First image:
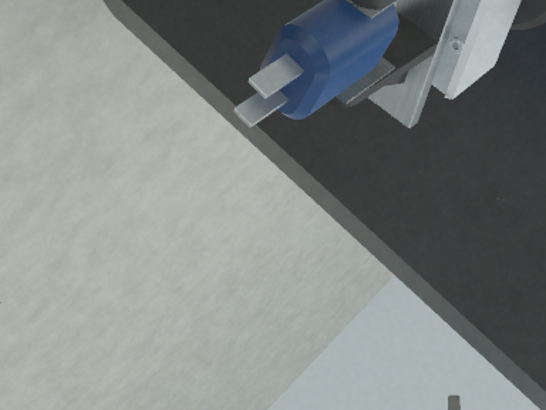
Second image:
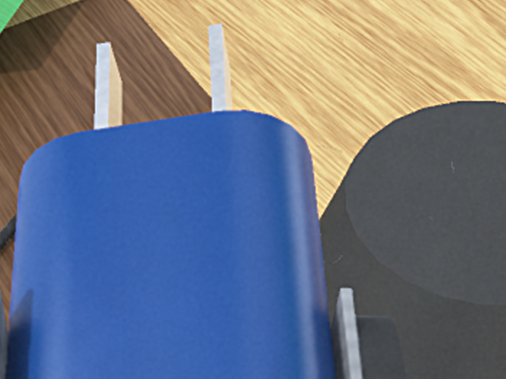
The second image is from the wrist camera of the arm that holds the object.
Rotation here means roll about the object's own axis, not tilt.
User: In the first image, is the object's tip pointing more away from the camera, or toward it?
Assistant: toward

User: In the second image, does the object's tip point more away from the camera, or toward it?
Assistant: away

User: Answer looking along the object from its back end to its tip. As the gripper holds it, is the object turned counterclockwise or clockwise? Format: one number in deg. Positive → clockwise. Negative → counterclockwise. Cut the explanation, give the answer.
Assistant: -12
